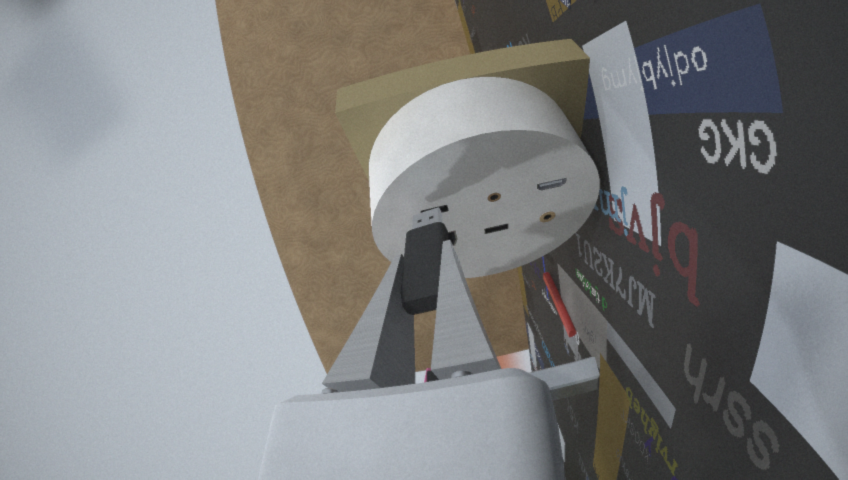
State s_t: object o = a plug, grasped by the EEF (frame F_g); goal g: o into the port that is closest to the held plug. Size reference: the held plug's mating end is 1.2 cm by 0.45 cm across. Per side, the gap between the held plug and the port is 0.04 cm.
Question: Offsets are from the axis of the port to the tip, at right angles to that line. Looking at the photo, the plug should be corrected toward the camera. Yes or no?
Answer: No
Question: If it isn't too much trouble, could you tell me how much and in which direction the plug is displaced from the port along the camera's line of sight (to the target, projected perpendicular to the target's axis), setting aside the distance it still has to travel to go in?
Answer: 8 mm toward the camera
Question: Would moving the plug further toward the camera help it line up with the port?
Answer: No
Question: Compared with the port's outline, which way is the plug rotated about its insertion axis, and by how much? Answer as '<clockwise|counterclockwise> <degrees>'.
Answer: counterclockwise 10
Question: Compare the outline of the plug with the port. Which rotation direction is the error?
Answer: Counterclockwise
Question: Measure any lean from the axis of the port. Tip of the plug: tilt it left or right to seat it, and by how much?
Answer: Left by 7°
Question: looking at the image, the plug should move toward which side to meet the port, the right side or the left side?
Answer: the right side
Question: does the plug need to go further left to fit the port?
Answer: no
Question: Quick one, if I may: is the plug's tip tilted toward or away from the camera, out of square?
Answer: Away
